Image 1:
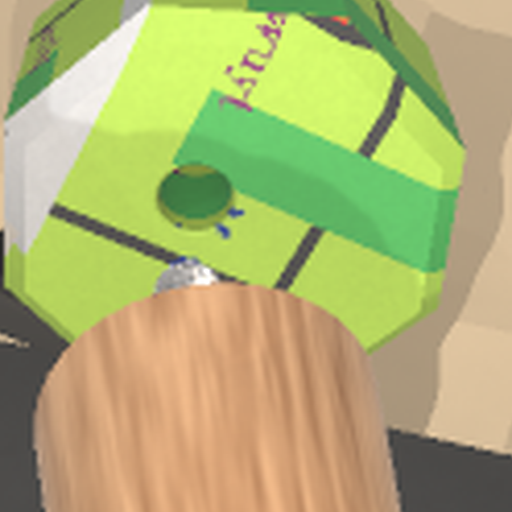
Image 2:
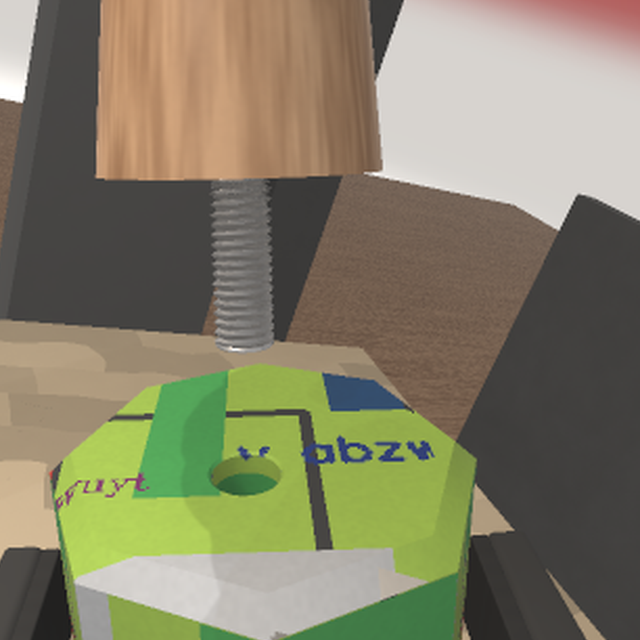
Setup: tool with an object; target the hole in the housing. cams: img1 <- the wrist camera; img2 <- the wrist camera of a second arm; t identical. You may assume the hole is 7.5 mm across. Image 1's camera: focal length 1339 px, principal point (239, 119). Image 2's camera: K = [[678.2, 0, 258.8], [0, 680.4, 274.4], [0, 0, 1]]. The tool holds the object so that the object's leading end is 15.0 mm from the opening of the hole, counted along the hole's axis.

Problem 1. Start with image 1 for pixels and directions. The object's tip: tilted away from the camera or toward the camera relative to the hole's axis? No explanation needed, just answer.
toward
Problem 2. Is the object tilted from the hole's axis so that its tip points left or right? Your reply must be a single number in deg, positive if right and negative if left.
-6.7
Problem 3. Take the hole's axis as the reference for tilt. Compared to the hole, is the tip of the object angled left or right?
Left.
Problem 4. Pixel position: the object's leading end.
(187, 287)
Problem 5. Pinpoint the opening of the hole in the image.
(195, 200)
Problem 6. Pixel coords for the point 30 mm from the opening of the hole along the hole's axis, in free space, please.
(191, 394)
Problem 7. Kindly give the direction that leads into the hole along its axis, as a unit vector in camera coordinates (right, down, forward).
[-0.02, -0.45, 0.89]
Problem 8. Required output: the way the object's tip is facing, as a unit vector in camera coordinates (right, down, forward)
[-0.13, -0.51, 0.85]
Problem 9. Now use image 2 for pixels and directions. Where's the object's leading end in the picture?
(244, 345)
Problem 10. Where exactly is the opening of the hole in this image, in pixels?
(246, 472)
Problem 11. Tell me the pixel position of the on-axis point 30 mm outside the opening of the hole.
(235, 194)
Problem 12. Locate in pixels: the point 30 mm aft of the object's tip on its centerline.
(236, 27)
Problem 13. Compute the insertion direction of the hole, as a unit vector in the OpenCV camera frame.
[0.03, 0.95, 0.31]
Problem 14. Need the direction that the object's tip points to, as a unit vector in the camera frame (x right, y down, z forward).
[0.02, 0.98, 0.18]
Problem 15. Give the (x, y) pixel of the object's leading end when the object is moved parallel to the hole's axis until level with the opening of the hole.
(249, 474)
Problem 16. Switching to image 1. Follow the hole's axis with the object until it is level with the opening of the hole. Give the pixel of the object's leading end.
(189, 201)
